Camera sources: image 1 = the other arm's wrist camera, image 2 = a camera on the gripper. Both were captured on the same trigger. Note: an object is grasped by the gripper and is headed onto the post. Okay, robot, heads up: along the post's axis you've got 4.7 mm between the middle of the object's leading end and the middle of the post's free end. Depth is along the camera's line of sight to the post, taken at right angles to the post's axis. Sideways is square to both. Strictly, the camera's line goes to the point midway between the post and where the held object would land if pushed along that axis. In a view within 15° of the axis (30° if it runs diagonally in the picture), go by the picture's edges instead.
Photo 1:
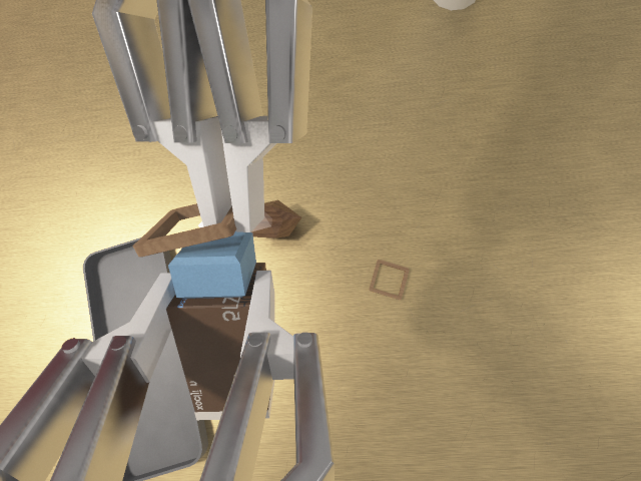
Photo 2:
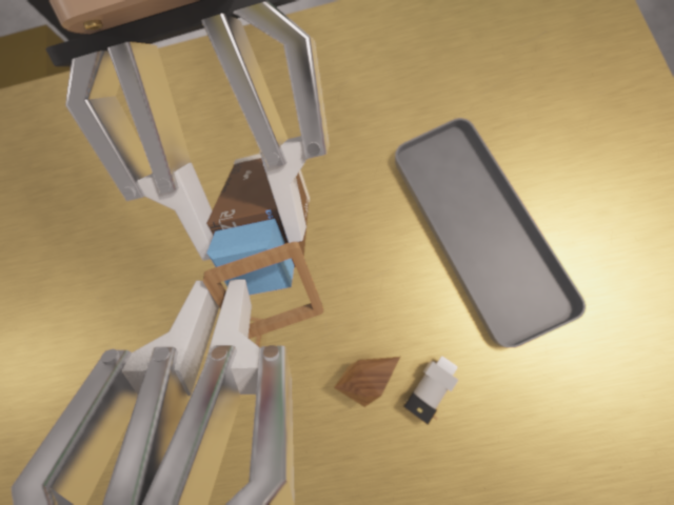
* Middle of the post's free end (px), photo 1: (213, 243)
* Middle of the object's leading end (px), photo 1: (200, 226)
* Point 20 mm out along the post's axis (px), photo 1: (203, 193)
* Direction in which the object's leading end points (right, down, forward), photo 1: [0.24, 0.87, 0.43]
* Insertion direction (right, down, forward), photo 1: [0.03, 0.90, 0.44]
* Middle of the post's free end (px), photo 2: (250, 274)
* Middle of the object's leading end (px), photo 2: (267, 289)
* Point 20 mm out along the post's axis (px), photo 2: (240, 312)
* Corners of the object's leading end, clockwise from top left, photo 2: (202, 271), (297, 239), (322, 305), (241, 333)
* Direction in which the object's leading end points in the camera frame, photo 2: [-0.22, -0.57, 0.79]
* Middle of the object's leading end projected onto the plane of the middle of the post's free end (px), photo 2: (269, 281)
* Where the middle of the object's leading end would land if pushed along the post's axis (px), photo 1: (202, 237)
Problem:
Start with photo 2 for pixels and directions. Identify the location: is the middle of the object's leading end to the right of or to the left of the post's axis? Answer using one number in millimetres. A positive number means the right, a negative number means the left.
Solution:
7.9
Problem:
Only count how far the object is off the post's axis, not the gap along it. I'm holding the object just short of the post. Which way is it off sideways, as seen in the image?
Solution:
Right.
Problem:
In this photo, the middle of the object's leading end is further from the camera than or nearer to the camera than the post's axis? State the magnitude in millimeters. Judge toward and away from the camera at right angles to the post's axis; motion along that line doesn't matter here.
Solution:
Further, 2.0 mm
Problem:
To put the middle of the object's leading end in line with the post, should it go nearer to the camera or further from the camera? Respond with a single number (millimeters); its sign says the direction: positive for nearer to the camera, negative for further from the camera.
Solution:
2.0
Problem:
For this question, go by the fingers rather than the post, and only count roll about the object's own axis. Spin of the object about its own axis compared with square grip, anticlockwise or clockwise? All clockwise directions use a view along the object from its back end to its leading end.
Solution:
Anticlockwise
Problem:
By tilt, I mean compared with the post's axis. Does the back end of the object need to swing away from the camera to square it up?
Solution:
Yes
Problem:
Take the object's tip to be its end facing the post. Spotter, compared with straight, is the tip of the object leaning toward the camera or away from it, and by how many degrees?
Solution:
Away from the camera, 6°
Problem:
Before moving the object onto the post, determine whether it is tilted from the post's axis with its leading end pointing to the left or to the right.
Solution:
Left
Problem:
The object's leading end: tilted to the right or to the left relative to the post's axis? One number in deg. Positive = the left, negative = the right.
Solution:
10
